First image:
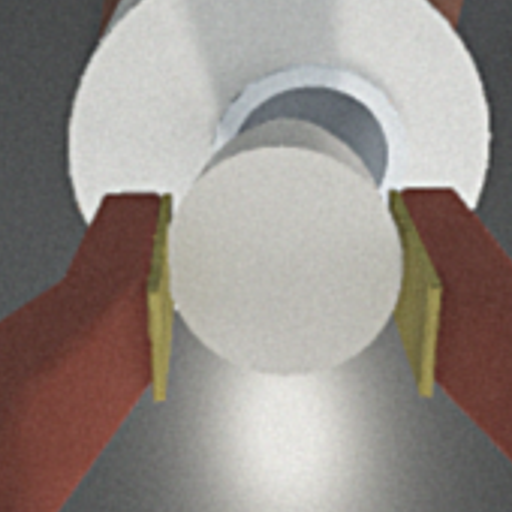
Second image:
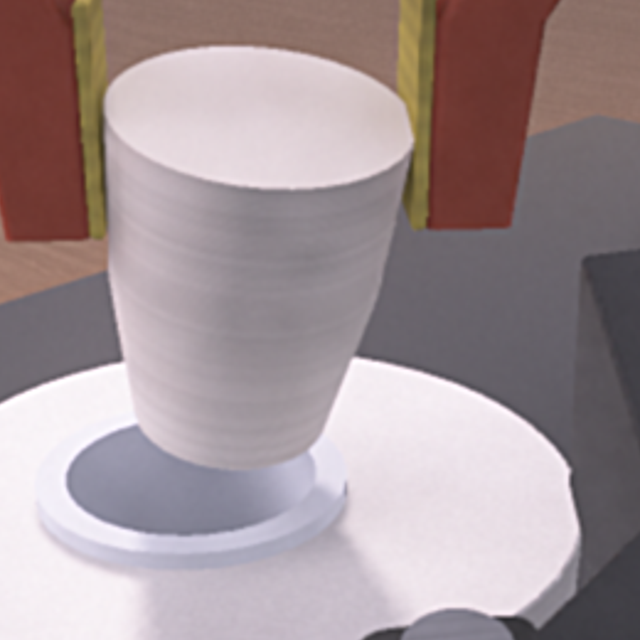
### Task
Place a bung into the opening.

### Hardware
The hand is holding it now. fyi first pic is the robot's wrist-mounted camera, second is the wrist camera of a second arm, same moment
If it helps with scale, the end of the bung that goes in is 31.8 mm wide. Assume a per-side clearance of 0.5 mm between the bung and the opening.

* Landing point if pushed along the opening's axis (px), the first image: (283, 159)

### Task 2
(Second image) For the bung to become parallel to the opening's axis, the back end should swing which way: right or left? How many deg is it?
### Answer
Left, 6°

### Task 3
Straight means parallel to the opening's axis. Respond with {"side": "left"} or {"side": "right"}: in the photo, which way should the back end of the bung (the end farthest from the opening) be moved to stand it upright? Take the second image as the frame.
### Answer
{"side": "left"}
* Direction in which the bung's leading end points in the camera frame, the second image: [-0.08, 0.75, 0.65]
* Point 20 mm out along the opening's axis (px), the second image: (184, 328)
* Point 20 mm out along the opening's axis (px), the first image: (322, 209)
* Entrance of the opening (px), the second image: (190, 470)
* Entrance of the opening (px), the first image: (309, 159)

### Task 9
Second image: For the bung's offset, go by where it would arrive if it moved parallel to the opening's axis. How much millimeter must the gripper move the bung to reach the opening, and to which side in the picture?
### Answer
5.4 mm to the left

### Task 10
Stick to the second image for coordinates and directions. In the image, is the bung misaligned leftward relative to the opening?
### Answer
No
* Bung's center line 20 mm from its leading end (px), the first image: (285, 215)
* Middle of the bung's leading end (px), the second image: (230, 407)
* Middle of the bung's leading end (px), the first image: (287, 181)
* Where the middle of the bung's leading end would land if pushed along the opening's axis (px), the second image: (231, 470)

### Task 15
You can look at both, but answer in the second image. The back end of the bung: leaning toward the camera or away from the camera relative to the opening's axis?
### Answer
Toward

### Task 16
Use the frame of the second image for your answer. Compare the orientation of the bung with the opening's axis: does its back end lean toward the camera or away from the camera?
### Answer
Toward

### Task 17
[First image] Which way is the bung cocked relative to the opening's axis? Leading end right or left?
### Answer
Right

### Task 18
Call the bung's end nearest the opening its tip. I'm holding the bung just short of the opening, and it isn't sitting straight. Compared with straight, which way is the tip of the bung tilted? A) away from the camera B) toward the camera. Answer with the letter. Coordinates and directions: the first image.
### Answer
A

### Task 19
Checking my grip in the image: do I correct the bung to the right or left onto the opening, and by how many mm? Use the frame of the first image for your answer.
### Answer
Right, 5.2 mm
